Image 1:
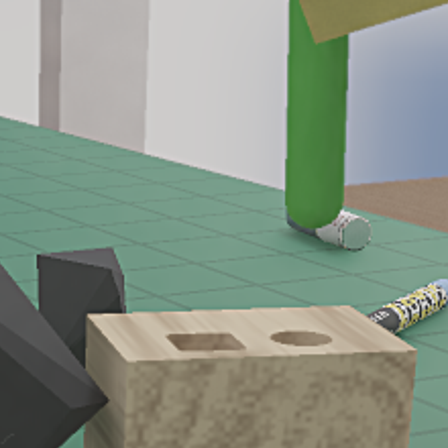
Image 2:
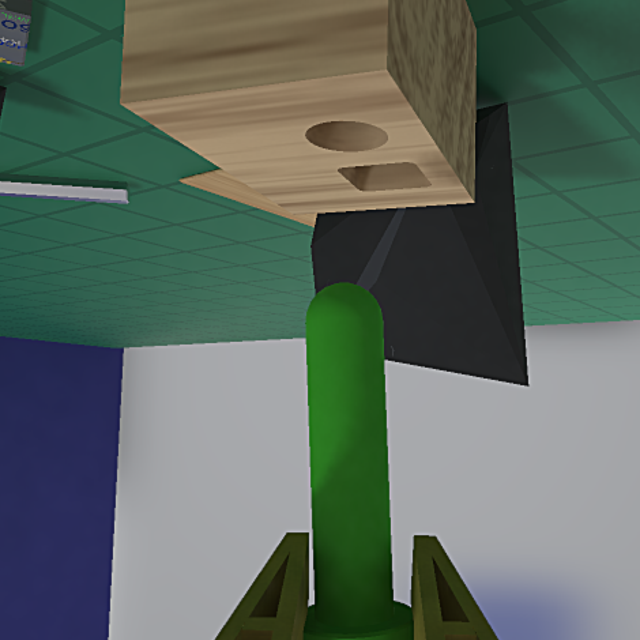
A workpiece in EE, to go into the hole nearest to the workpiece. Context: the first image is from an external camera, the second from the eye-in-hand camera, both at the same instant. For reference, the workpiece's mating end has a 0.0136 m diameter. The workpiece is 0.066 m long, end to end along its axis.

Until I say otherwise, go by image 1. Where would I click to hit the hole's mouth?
[301, 338]
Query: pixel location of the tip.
[313, 227]
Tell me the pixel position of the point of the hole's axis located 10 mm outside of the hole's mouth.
[303, 297]
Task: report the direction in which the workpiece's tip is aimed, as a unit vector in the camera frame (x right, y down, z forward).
[0.06, 0.92, 0.38]
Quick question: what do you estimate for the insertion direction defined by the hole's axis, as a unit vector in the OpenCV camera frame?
[0.00, 0.94, 0.33]
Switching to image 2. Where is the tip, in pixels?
[342, 283]
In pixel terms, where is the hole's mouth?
[346, 137]
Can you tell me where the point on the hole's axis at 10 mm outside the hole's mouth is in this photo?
[345, 191]
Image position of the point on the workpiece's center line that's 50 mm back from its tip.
[353, 572]
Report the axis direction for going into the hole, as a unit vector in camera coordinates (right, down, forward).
[0.02, -1.00, 0.09]
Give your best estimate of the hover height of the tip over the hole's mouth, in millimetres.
26.9 mm
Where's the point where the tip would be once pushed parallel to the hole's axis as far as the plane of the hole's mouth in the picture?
[346, 134]
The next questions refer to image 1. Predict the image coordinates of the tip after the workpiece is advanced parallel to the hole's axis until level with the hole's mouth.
[306, 338]
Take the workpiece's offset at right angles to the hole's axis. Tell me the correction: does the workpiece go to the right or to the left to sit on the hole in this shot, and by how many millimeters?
To the left, 1.2 millimeters
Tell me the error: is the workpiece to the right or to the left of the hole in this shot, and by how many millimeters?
To the right, 1.2 millimeters
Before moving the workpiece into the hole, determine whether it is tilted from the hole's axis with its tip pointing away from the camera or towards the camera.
Away
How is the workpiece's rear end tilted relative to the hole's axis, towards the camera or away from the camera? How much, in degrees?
Towards, 4 degrees
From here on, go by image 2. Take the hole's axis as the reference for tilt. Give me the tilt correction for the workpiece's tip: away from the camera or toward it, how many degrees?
Away from the camera, 2°
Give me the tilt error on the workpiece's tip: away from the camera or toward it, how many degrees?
Toward the camera, 2°
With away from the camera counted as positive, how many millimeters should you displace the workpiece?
1.2 mm
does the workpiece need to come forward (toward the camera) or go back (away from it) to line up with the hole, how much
back, 1.2 mm
